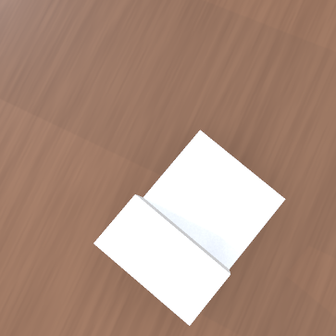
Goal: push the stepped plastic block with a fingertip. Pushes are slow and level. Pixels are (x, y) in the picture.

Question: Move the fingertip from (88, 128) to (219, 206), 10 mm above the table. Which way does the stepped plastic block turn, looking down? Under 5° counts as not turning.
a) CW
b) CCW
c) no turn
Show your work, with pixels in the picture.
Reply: In the picture, it goes mostly right.
The center of mass is at (185, 233).
The push's line passes above the center of mass.
Pushing right, above the center of mass, turns it clockwise.
Answer: a
